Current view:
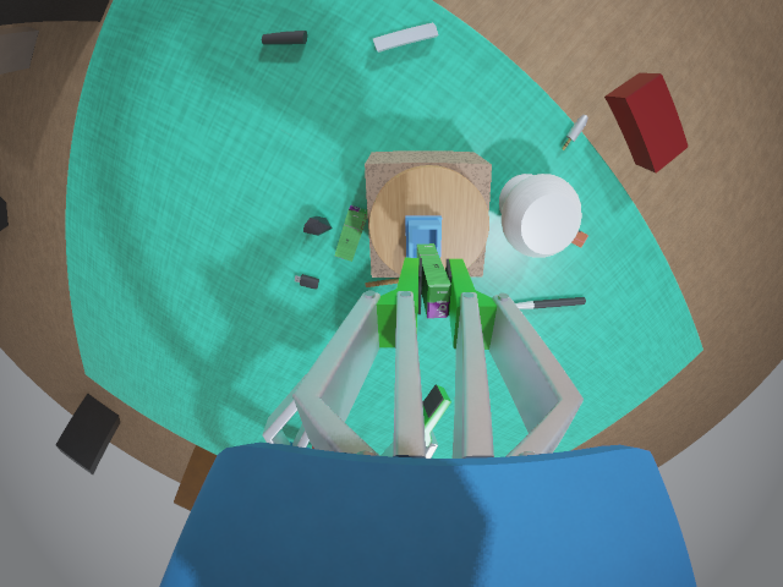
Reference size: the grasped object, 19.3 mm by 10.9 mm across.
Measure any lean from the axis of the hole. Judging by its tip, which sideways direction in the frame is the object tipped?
Left
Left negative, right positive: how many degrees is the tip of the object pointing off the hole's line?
-3°
